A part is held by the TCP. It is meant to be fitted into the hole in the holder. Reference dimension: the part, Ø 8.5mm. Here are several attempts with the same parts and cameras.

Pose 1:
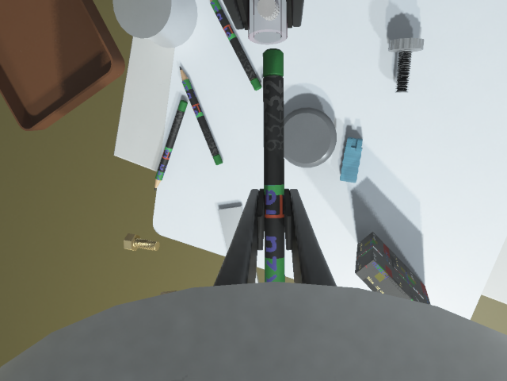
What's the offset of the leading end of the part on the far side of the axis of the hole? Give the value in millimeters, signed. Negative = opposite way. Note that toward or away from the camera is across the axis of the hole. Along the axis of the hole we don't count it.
0.1
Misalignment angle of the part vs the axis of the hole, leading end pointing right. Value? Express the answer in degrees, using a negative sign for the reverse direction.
0

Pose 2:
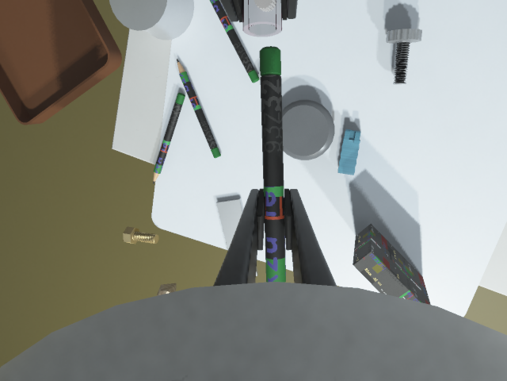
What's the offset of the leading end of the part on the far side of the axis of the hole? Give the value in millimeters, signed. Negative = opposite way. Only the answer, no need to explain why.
-4.2
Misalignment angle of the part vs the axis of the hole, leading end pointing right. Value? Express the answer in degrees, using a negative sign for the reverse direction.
-1

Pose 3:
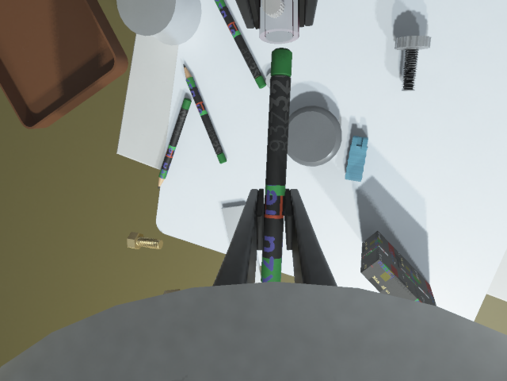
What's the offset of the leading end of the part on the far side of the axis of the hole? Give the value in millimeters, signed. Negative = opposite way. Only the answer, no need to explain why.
1.1
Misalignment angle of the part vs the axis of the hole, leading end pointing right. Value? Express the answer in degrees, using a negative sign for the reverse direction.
3

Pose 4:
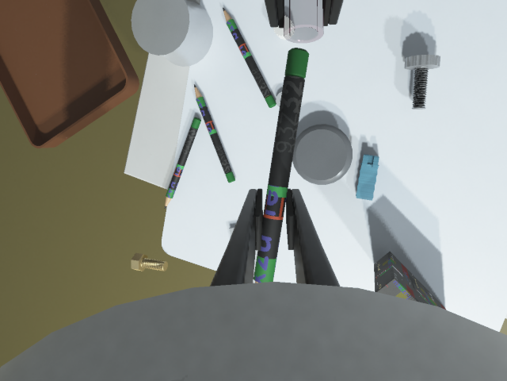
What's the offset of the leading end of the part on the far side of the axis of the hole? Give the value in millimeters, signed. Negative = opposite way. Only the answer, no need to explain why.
-1.1
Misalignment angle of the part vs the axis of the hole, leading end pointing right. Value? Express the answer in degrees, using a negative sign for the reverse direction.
9

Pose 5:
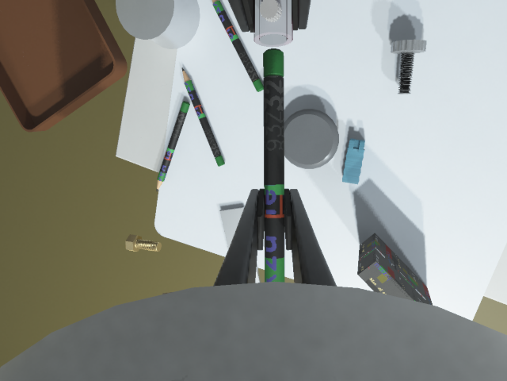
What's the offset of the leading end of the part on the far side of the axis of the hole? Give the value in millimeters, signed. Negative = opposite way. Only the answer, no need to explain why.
0.0
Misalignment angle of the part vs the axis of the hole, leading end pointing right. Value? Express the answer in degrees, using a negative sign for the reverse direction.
0

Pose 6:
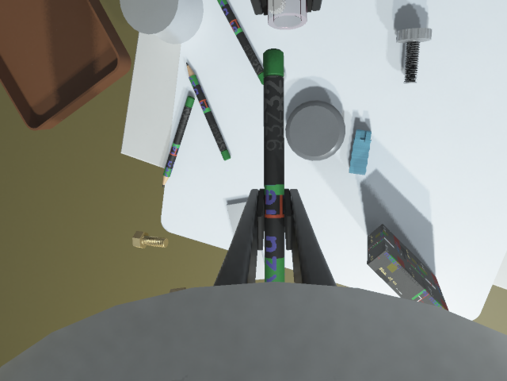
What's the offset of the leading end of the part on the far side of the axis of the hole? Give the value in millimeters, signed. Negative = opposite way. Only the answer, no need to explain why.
-0.4
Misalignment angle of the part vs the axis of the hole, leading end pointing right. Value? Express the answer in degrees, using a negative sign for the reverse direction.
1

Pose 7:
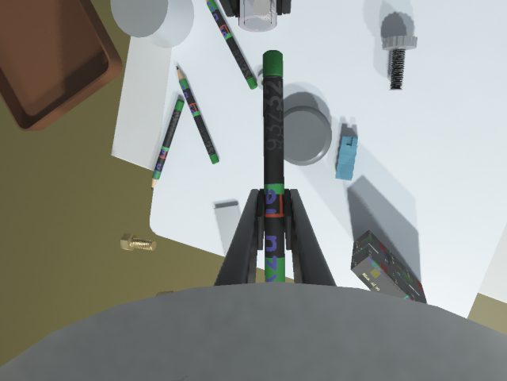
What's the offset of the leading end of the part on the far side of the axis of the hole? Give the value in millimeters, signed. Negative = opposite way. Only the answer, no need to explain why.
0.4
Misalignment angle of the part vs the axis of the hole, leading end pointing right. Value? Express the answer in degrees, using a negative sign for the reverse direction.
0

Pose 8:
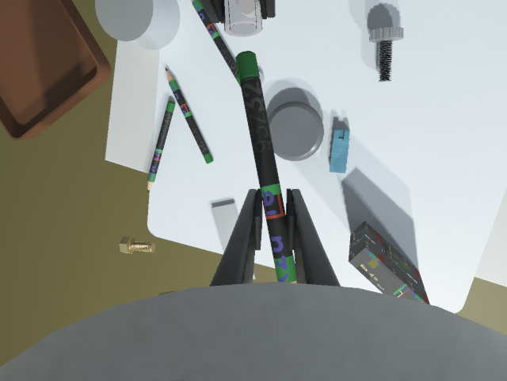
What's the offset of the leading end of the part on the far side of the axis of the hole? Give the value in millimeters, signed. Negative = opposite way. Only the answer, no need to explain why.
-4.0
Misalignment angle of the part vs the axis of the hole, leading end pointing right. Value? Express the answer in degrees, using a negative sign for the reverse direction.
-7
